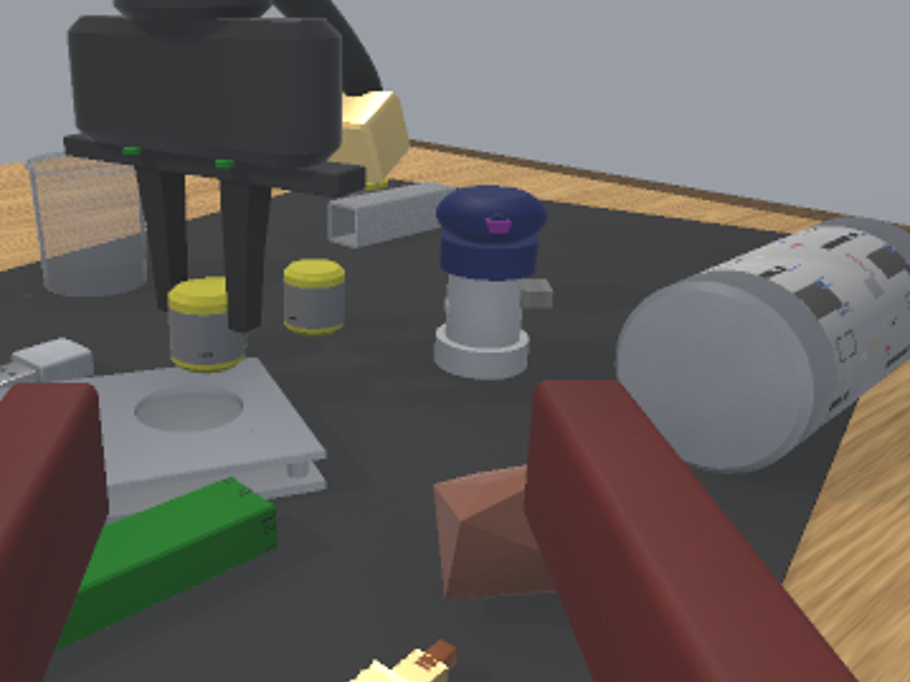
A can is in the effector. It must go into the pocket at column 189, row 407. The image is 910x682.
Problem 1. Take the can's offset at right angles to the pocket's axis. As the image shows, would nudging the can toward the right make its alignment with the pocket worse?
Yes
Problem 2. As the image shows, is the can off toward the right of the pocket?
Yes
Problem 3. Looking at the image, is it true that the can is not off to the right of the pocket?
No
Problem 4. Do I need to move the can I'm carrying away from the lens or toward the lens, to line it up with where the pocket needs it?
I need to move it toward the lens.
